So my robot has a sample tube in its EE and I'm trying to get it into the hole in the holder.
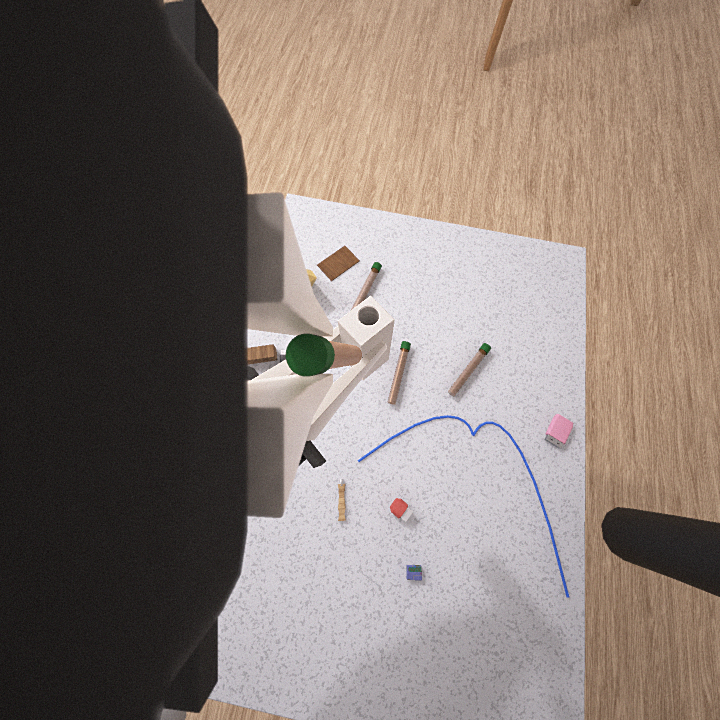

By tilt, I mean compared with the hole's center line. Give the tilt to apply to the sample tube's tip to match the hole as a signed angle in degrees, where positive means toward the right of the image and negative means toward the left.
-8°

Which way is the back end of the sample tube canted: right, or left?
It's canted left.

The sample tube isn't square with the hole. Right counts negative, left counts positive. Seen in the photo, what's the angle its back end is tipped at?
8°

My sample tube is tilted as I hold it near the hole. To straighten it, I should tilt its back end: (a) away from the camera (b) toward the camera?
a

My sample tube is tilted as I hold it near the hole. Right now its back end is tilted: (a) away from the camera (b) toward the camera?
b

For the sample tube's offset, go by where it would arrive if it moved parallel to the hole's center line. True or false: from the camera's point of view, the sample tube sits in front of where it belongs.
True

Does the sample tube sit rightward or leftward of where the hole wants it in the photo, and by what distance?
Leftward, 13.8 mm

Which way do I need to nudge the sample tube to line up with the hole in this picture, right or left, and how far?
Right, 13.8 mm

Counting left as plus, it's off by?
13.8 mm
